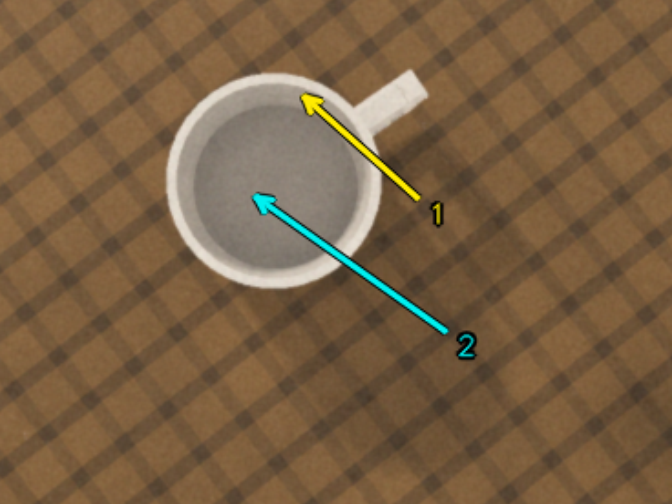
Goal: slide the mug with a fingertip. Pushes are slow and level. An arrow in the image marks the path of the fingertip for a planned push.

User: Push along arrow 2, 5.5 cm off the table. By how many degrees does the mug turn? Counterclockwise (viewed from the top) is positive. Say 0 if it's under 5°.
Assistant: -19
